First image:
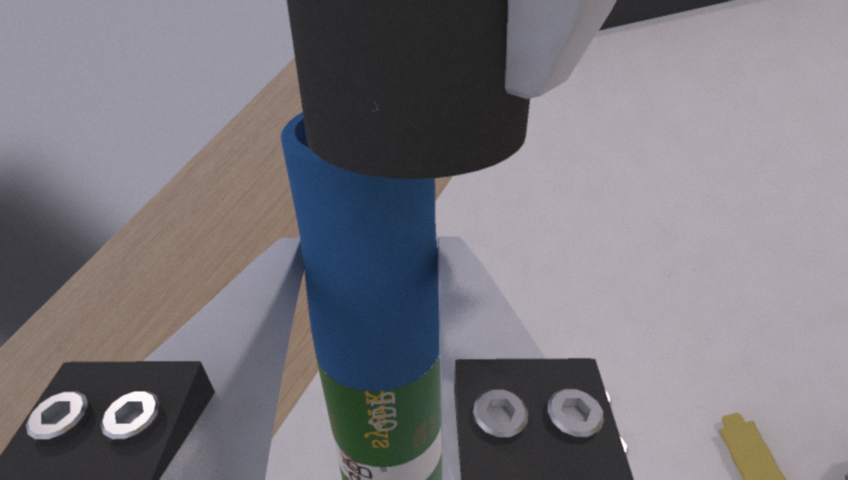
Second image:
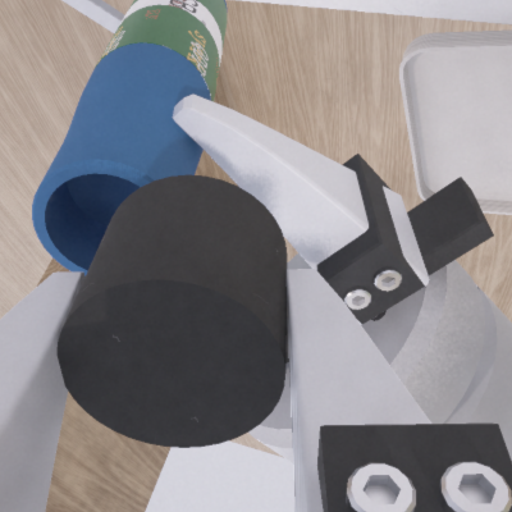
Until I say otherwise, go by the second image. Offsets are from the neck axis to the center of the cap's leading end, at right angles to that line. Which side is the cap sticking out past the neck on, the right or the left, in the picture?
right
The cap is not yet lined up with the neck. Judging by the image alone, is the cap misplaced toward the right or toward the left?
Toward the right
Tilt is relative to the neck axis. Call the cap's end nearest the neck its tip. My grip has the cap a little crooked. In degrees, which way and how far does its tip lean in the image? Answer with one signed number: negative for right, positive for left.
-2.4°
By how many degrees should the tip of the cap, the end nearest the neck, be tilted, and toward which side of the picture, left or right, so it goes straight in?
2.4° to the left
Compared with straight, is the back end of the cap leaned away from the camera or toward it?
Toward the camera
